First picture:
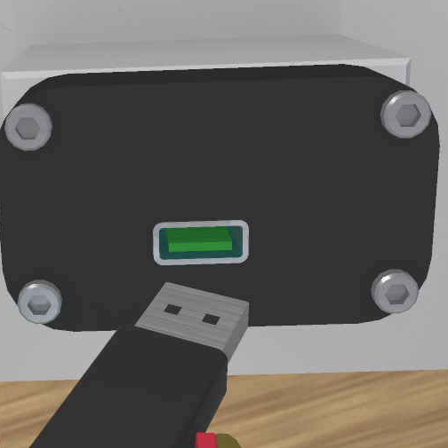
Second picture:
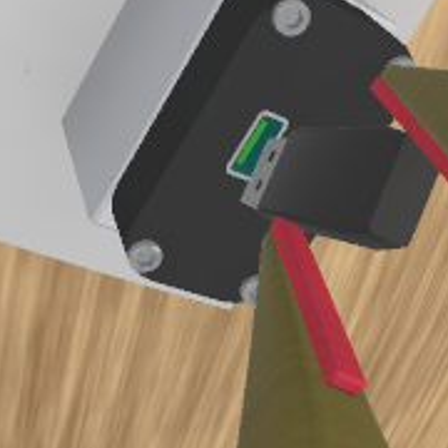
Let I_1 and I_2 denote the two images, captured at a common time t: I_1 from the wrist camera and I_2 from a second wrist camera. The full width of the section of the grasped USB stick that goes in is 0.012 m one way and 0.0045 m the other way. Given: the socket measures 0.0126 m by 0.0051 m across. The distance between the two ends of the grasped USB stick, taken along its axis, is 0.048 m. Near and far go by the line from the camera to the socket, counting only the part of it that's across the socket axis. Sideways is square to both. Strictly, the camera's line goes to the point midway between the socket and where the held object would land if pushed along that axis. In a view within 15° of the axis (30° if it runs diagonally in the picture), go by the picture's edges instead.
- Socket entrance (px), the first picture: (200, 242)
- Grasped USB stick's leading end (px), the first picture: (206, 304)
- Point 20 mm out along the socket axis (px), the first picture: (215, 293)
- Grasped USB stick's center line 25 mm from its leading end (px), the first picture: (129, 426)
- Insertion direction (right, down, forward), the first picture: [0.01, -0.28, 0.96]
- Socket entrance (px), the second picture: (257, 146)
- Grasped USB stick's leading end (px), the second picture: (264, 175)
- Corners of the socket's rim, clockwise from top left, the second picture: (263, 114), (284, 123), (250, 177), (229, 169)
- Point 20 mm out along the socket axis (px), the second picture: (295, 204)
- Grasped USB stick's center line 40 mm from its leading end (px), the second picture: (375, 187)
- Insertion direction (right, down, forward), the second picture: [-0.17, -0.45, 0.88]
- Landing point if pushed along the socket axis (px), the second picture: (240, 136)
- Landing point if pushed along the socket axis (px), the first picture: (197, 269)

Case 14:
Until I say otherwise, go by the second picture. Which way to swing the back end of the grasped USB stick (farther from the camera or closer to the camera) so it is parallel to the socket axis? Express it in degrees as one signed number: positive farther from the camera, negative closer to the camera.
24

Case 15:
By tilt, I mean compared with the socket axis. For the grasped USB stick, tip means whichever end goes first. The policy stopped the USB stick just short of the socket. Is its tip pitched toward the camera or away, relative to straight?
Its tip is pitched away from the camera.

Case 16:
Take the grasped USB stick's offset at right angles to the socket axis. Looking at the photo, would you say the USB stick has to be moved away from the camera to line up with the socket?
Yes

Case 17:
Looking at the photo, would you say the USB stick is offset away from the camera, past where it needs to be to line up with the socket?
No

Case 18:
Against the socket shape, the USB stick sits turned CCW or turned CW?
CW

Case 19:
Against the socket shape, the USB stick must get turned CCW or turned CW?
CCW

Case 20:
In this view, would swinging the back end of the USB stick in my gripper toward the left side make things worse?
No

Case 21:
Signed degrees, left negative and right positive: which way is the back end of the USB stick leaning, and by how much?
+16°
